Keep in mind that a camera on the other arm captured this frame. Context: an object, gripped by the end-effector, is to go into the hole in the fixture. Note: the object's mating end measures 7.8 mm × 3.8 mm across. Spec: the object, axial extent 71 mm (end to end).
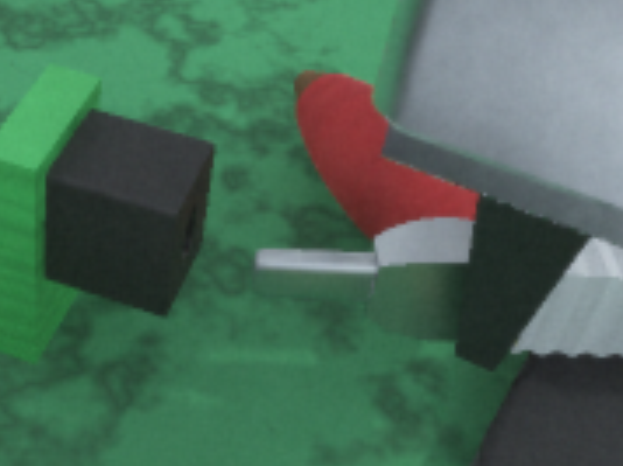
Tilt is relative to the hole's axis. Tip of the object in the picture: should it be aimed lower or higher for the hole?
higher

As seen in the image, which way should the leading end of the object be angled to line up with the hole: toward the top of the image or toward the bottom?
top

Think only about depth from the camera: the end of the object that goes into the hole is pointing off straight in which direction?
Toward the camera

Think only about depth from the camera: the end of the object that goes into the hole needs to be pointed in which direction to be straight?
Away from the camera

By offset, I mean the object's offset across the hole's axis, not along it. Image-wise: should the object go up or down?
Up

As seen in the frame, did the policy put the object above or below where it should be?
Below
